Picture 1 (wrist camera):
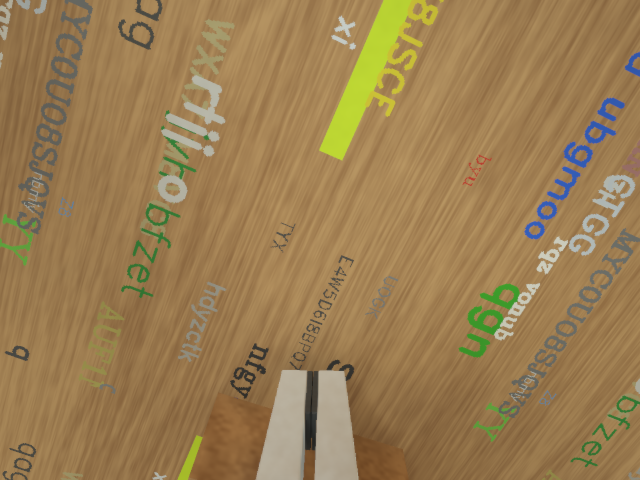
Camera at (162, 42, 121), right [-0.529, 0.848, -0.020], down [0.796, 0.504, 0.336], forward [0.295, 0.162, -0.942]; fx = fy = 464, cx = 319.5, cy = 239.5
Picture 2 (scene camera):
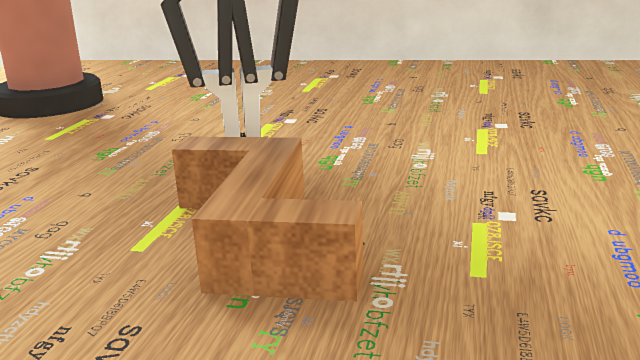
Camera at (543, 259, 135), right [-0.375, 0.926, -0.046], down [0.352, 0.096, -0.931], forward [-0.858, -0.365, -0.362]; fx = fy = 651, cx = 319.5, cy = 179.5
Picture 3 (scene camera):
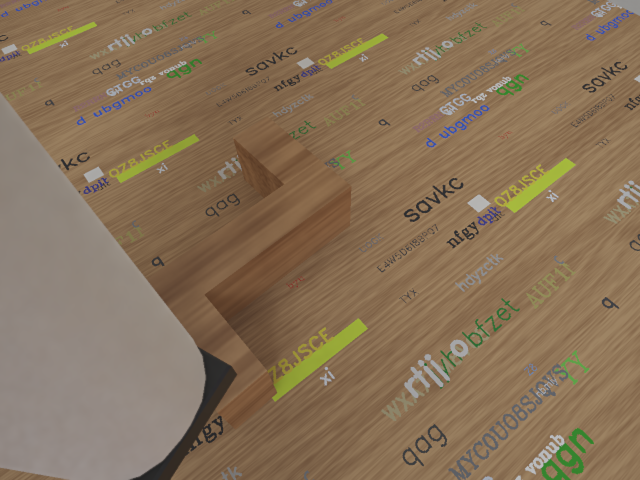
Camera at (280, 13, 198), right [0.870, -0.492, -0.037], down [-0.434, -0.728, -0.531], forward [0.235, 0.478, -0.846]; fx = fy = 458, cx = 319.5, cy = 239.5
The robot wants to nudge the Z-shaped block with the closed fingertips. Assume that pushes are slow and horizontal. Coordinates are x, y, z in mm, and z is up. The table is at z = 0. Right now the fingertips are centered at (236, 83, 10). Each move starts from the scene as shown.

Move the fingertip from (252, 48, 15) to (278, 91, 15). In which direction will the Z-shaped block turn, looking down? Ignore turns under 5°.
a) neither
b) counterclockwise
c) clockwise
a

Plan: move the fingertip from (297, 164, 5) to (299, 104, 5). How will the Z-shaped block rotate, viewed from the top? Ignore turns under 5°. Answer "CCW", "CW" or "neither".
neither
